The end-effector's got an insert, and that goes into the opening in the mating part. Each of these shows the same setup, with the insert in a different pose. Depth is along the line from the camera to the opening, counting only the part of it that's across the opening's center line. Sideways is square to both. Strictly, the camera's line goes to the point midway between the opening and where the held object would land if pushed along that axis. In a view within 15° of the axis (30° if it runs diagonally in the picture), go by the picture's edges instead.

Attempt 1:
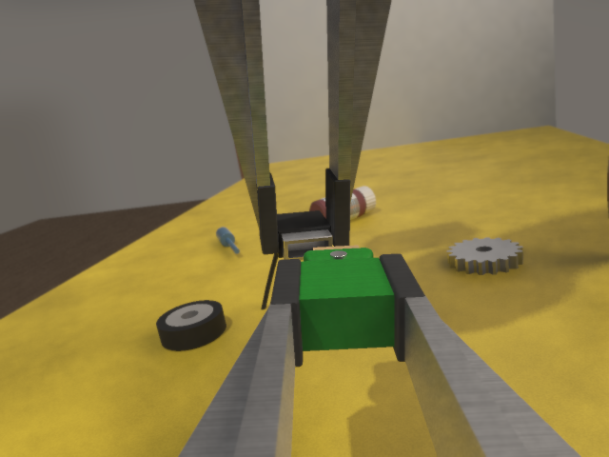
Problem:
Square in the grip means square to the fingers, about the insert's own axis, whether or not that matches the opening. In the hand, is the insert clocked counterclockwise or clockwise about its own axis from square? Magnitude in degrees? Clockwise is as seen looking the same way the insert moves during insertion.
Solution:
0.0°
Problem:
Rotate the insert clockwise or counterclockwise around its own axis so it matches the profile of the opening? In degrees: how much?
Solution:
0.3° clockwise
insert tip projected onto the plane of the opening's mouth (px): [325, 236]
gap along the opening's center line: 19.9 mm

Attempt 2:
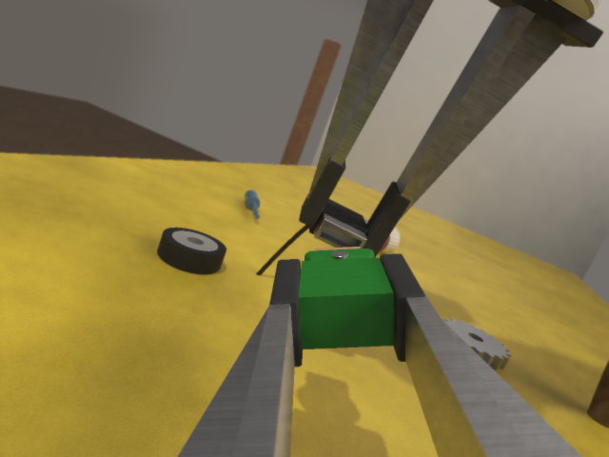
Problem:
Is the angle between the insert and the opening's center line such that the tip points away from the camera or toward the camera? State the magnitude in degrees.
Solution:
1.2° away
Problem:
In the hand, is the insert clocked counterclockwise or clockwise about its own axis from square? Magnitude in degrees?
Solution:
0.0°
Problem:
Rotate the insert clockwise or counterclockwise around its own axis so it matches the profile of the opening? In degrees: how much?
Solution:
29.9° clockwise
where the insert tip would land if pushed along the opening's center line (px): [334, 235]
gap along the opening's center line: 23.0 mm

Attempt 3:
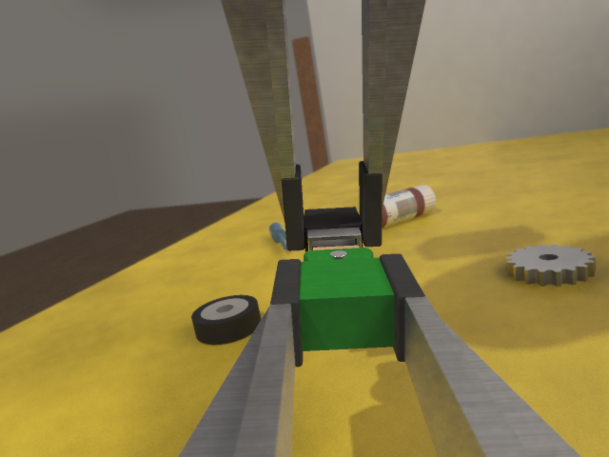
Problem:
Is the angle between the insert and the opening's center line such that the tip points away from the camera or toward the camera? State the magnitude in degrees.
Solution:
0.0°
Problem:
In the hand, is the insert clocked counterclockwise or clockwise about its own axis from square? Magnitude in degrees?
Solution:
0.0°
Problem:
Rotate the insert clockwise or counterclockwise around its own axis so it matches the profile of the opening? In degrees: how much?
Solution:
0.0°
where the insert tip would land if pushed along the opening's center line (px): [334, 247]
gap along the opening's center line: 6.6 mm

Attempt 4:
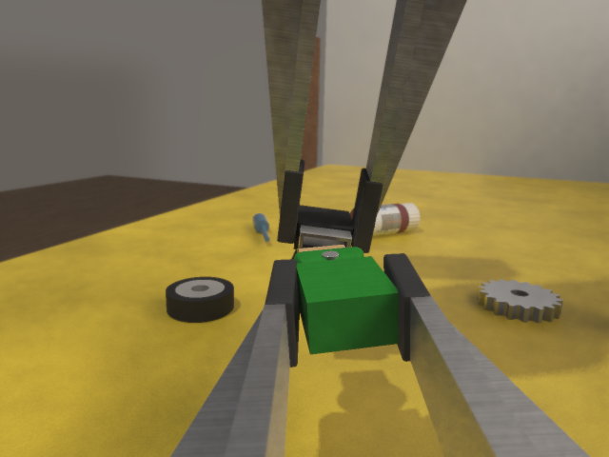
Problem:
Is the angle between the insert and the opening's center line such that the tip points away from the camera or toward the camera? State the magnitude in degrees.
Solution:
1.0° toward
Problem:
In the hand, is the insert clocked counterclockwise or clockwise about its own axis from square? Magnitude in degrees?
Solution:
0.0°
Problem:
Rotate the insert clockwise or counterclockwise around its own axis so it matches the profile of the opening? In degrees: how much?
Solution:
10.7° clockwise
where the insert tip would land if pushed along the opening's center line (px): [320, 244]
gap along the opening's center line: 10.0 mm

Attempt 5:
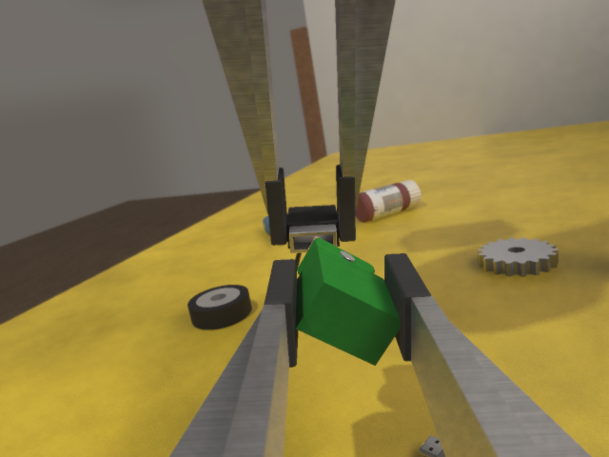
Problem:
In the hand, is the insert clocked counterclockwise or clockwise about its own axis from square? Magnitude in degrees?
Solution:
31.9° clockwise
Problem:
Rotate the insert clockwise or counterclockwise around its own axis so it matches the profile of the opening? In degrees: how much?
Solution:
31.9° counterclockwise
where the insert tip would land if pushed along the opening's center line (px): [328, 228]
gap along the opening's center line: 27.3 mm

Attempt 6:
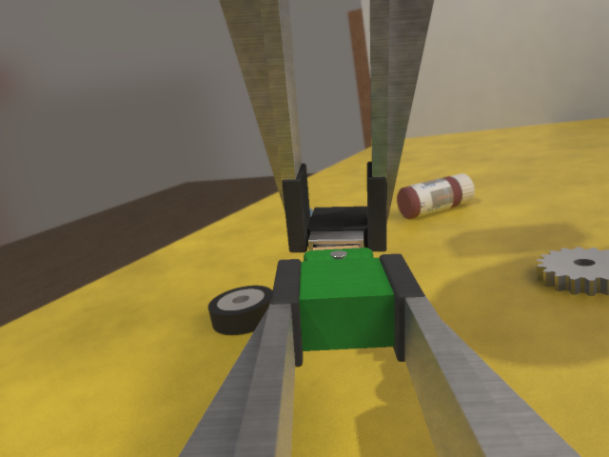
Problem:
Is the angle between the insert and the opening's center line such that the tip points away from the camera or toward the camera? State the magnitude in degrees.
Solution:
4.0° away
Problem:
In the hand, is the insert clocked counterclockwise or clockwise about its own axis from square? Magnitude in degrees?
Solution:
0.0°
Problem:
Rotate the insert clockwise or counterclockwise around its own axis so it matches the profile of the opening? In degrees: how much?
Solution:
0.0°
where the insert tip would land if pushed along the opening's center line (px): [336, 252]
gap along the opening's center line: 1.2 mm

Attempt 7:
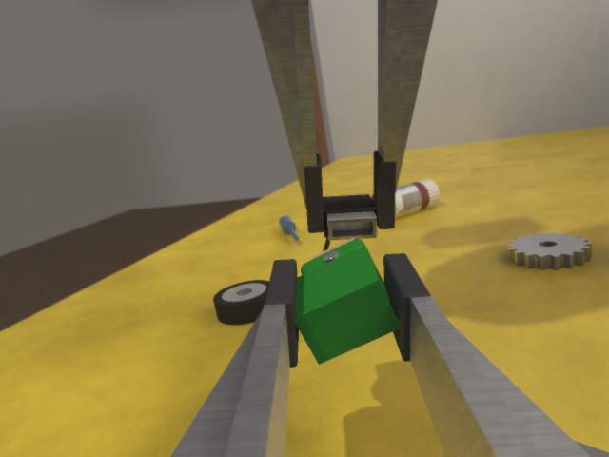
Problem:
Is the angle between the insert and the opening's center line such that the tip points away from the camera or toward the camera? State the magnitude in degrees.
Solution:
0.0°
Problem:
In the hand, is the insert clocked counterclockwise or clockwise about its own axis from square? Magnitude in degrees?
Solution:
23.6° counterclockwise
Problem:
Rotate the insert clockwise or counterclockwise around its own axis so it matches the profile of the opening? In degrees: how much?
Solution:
23.6° clockwise
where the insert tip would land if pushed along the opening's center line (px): [332, 233]
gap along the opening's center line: 24.0 mm

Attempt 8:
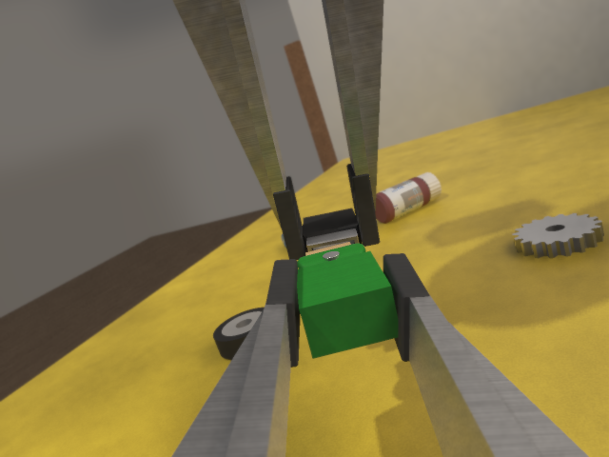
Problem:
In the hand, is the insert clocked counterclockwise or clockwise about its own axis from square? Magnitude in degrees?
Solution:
10.4° counterclockwise
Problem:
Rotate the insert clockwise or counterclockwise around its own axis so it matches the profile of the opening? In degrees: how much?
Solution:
1.8° clockwise
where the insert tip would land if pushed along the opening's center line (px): [328, 244]
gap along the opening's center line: 10.9 mm
